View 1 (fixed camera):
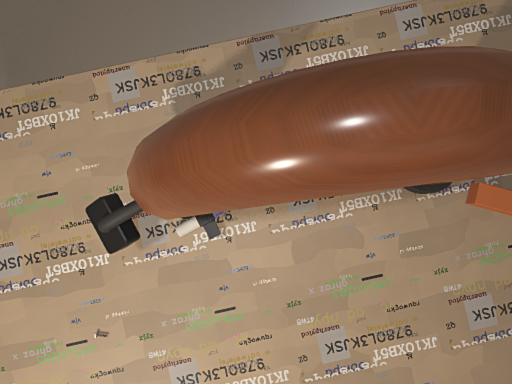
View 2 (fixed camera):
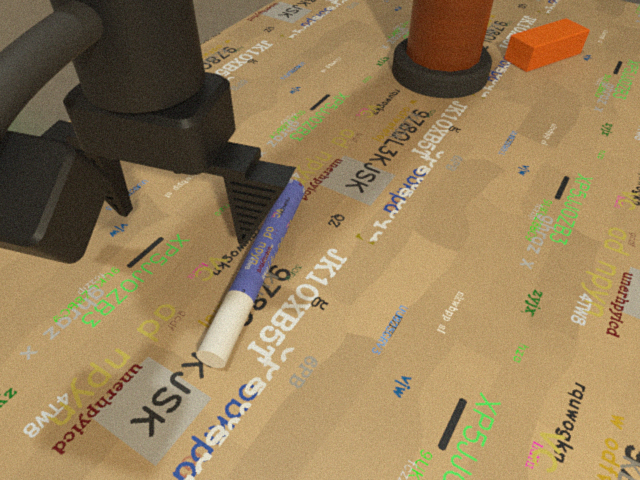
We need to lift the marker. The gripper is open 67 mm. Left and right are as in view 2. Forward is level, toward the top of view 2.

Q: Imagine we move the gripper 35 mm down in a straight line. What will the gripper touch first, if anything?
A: The marker
